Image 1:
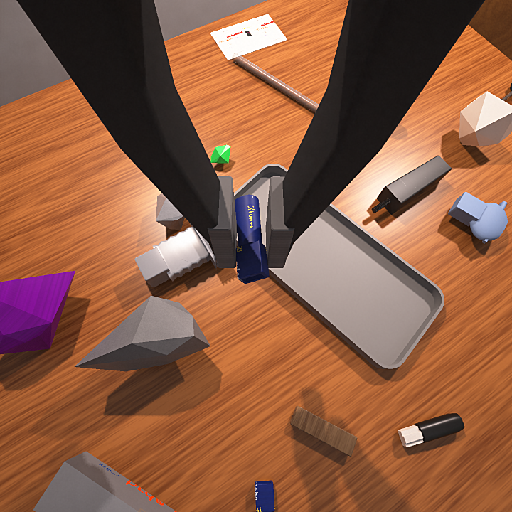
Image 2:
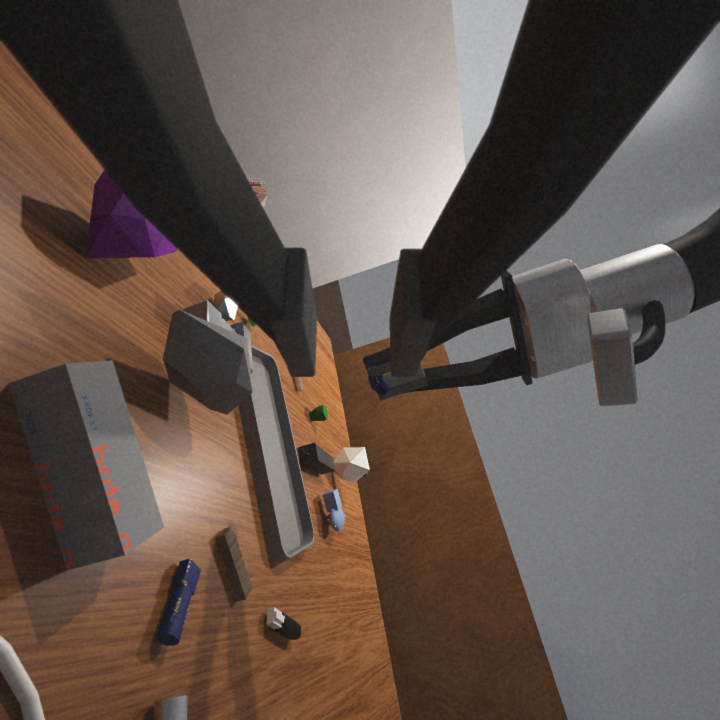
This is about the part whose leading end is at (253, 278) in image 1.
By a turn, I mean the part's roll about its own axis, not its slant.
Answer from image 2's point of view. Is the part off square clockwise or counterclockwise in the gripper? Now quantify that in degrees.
Counterclockwise, 28°
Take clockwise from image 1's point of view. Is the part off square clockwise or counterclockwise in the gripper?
Counterclockwise
